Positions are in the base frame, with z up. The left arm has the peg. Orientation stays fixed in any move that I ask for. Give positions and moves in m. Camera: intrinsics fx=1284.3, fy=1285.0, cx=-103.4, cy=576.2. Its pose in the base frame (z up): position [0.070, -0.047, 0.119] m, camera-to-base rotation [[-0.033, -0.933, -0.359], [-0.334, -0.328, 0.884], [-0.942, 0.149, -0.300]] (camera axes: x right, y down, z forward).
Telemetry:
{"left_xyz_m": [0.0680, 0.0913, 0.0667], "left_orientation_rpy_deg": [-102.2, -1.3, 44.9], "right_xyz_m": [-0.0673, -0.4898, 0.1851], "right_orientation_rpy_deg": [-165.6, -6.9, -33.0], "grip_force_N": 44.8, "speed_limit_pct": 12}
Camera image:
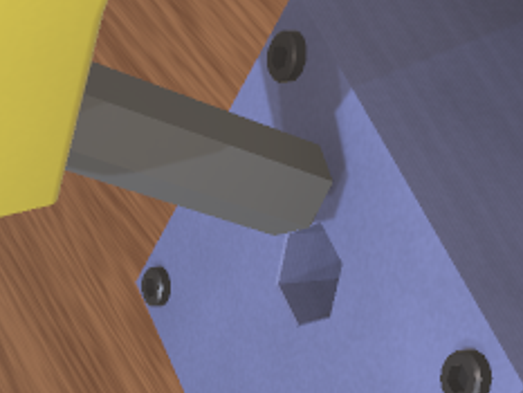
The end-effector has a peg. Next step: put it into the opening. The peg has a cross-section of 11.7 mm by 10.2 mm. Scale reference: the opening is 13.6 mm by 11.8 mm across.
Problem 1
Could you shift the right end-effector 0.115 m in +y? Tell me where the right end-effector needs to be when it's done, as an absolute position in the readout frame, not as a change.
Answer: [-0.0673, -0.3748, 0.1851]
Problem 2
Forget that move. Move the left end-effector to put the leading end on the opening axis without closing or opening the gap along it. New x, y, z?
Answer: [0.0574, 0.0930, 0.0667]
